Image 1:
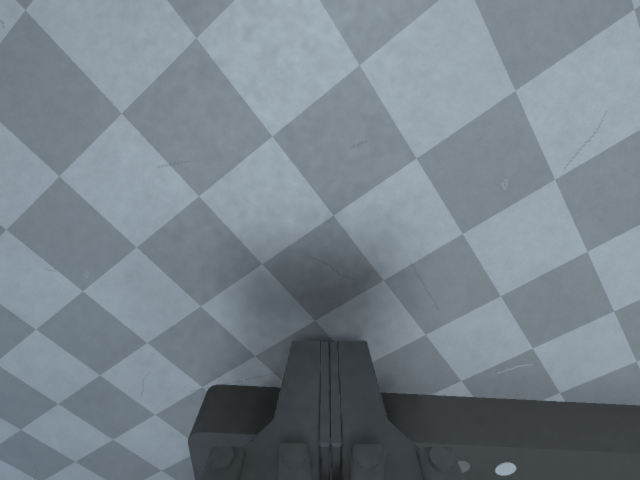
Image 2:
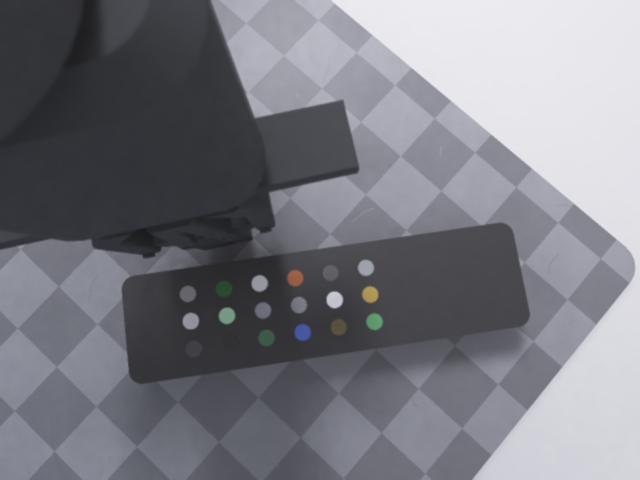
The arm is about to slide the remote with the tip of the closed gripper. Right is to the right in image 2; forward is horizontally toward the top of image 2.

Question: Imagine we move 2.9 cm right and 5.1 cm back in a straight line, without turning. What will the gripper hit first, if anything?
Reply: The remote
